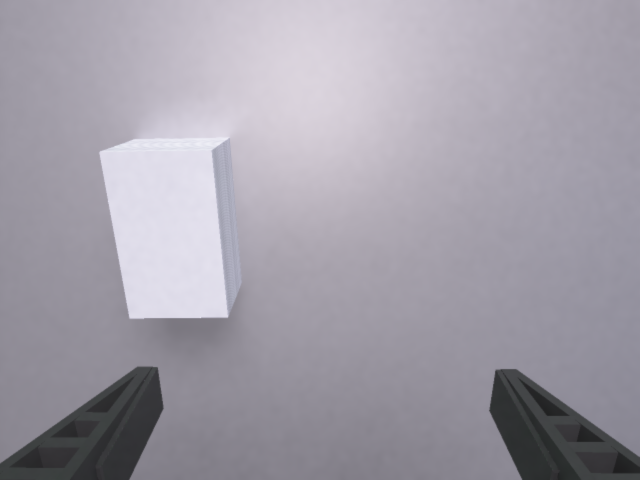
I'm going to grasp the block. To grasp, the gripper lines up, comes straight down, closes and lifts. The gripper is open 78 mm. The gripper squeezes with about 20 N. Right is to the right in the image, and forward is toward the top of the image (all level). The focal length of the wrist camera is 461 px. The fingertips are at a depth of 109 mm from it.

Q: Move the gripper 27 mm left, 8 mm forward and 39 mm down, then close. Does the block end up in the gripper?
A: Yes
